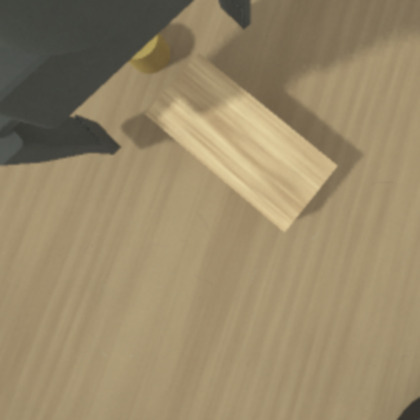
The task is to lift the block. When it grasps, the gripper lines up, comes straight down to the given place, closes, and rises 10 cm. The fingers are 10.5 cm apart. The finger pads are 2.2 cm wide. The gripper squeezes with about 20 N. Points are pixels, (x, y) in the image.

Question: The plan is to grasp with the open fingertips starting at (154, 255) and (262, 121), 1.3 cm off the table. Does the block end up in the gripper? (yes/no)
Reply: no
